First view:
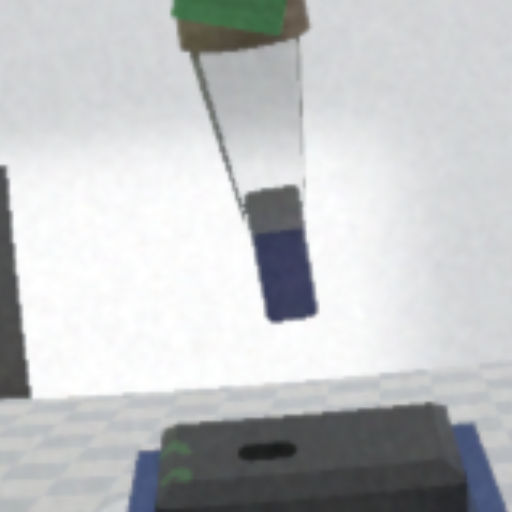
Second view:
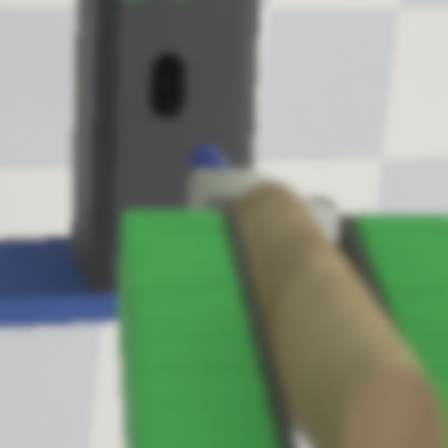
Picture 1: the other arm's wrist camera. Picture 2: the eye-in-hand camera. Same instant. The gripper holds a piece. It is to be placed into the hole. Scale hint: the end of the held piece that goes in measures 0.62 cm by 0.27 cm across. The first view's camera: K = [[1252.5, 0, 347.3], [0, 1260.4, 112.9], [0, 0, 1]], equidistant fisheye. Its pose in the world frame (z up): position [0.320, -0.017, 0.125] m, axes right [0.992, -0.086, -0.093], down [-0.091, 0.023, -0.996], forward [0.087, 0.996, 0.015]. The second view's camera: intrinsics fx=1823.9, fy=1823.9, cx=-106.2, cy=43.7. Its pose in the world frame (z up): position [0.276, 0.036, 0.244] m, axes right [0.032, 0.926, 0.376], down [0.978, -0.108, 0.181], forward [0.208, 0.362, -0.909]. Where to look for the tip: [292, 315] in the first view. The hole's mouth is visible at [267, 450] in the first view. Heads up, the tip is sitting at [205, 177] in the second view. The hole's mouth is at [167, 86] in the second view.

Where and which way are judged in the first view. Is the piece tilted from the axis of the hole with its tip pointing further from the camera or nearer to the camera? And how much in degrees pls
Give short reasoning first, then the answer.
If it were straight, the piece would be seen about 62° from end-on
It's seen about 58° from end-on
Its rear end leans 62 - 58 = 4° nearer to the camera, so its tip points further from the camera
=> further, 4°

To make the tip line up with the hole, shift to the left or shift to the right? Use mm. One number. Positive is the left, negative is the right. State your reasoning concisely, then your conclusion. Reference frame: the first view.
Tip at [292, 315], hole at [267, 450]
Gap along the axis ≈ 17.5 mm
Pushed straight in, it lands at [304, 446]
Its miss has a component of 37.2 px to the right
Scale that way ≈ 8.49 px/mm
Offset = 37.2 / 8.49 = 4.4 mm
=> 4.4

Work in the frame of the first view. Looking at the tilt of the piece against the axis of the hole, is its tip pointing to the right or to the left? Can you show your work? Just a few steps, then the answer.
Tip at [292, 315]
30 mm back along its center line: [249, 64]
If it were straight, that would be at [271, 55]
The difference has a component of 22.5 px to the left
At about 9.78 px/mm, that's 22.5 / 9.78 = 2.3 mm
Its rear end leans asin(2.3 / 30) = 4° that way, so its tip points to the right
=> right
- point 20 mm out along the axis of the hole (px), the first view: [251, 300]
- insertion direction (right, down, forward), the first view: [0.06, 0.94, 0.32]
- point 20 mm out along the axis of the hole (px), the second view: [209, 138]
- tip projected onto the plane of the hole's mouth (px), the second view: [169, 128]
